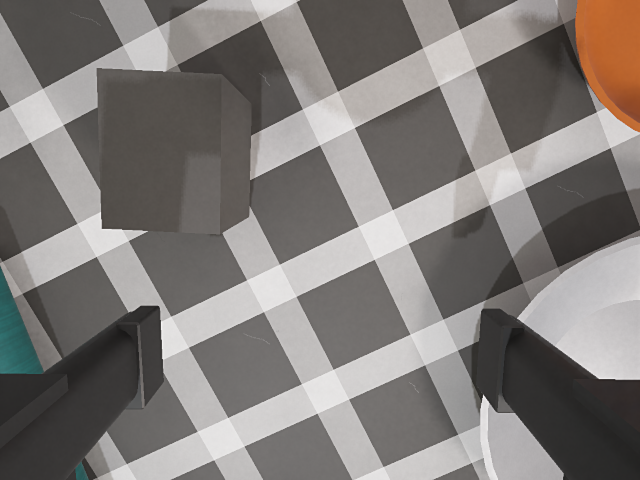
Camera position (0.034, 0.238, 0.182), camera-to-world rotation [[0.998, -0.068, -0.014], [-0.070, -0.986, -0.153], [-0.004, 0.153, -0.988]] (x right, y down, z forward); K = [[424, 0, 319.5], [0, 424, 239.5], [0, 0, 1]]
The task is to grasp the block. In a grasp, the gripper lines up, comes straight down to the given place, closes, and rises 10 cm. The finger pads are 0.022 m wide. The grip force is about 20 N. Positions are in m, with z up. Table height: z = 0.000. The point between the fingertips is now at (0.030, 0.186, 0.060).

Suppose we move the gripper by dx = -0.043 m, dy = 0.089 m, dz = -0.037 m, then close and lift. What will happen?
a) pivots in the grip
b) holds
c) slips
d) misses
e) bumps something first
b

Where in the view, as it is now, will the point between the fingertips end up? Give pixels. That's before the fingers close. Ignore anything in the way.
(183, 78)

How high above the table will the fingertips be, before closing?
0.022 m
